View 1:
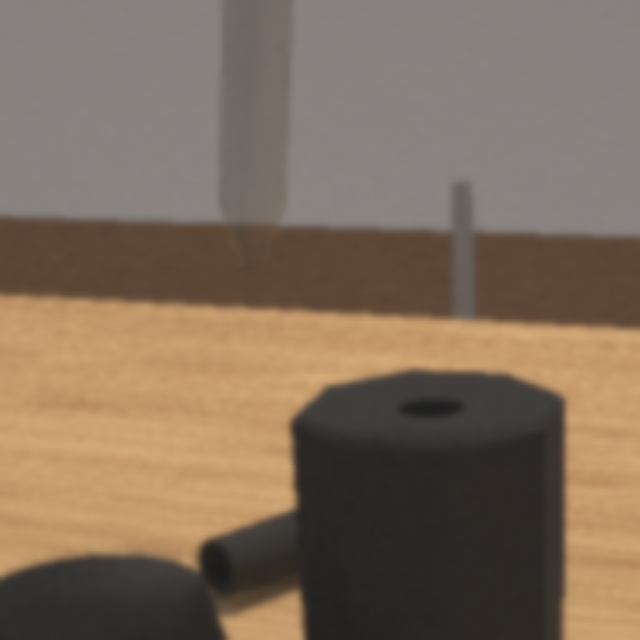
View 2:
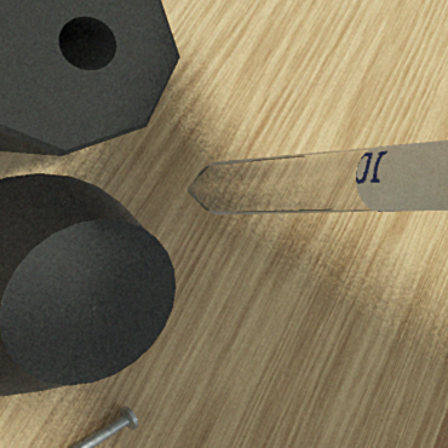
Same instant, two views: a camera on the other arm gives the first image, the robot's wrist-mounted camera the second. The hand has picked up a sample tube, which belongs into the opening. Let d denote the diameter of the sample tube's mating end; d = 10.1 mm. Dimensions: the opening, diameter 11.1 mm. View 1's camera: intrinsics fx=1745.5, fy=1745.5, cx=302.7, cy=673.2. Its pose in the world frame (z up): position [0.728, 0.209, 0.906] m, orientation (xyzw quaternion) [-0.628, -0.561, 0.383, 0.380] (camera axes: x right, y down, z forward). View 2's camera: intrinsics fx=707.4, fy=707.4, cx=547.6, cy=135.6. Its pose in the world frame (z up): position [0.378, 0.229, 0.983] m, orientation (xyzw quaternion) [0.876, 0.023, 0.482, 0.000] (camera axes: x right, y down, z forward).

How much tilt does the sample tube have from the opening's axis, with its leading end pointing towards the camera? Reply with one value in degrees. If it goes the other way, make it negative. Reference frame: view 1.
1

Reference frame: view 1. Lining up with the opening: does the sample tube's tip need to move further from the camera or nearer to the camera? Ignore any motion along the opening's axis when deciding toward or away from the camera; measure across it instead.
Further

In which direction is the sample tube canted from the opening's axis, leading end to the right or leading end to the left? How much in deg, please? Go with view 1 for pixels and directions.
5° left

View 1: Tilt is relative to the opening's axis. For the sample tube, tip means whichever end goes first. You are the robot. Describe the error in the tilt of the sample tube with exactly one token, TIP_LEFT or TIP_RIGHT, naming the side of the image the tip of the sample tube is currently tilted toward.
TIP_LEFT

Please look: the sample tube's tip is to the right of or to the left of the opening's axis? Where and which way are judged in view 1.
Left

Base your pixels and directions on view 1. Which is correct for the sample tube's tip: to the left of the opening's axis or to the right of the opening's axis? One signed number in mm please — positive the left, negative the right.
27.8
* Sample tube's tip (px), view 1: [250, 268]
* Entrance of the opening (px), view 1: [431, 408]
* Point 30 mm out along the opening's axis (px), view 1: [426, 224]
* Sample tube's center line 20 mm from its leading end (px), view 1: [254, 133]
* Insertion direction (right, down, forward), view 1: [0.06, 0.91, 0.42]
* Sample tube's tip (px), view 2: [193, 189]
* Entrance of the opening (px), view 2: [88, 43]
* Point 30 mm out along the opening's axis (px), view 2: [169, 35]
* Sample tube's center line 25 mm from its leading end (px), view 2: [274, 184]
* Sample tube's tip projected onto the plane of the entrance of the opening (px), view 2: [122, 181]
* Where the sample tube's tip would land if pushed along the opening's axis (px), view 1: [261, 435]
